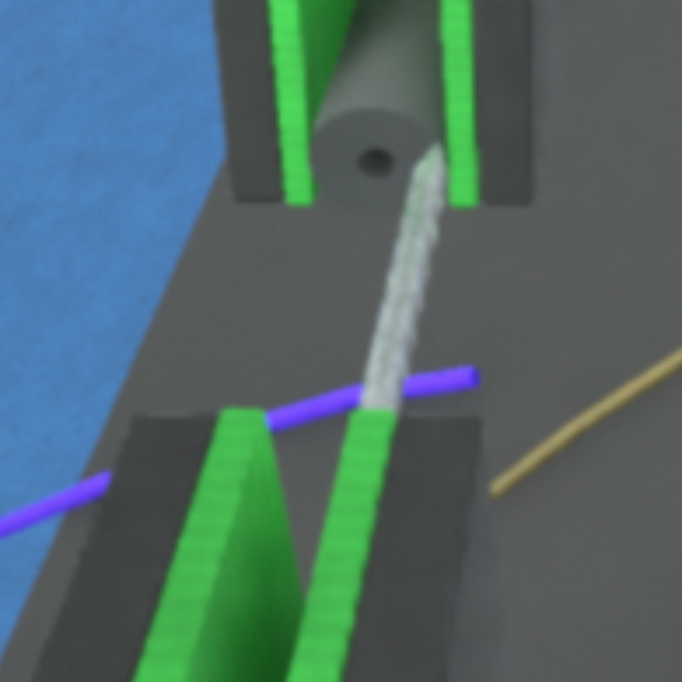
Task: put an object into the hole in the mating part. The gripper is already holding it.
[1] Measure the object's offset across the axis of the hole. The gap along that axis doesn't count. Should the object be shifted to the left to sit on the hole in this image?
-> Yes

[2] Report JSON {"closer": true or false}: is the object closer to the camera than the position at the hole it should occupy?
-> {"closer": true}

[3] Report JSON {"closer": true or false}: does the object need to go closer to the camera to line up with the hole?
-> {"closer": false}

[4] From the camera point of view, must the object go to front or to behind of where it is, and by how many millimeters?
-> To behind, 4.9 mm
